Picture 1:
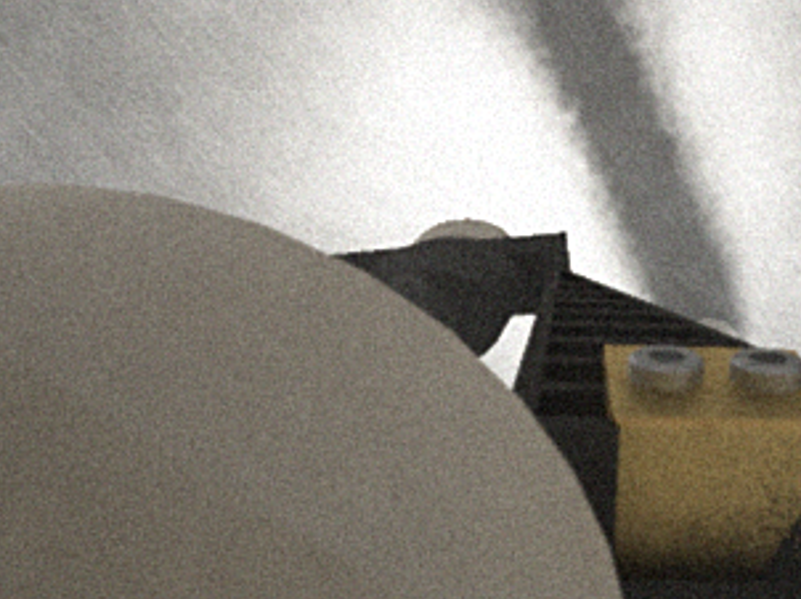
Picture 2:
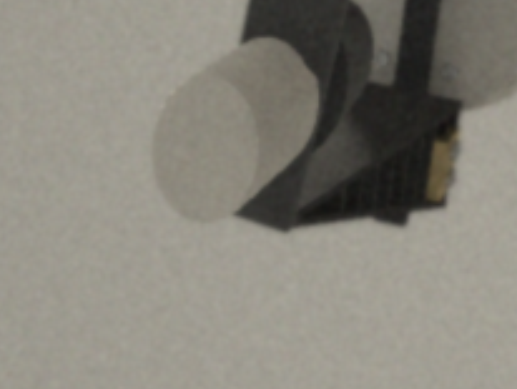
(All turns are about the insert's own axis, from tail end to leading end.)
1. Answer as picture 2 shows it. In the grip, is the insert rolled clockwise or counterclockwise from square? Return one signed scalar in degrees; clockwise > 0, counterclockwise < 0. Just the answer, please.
7
